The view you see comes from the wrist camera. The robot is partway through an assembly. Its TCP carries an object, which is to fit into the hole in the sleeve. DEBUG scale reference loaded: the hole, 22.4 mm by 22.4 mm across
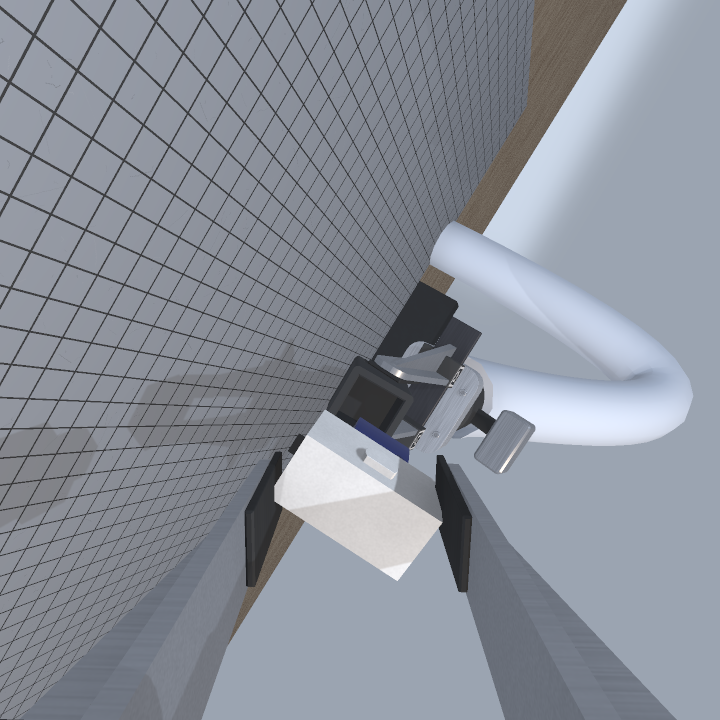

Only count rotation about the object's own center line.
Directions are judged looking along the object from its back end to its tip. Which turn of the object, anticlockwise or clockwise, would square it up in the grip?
anticlockwise

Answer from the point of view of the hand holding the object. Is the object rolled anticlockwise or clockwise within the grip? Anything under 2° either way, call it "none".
clockwise

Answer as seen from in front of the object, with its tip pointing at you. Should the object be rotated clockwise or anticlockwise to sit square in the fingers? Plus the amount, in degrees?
clockwise, 31°
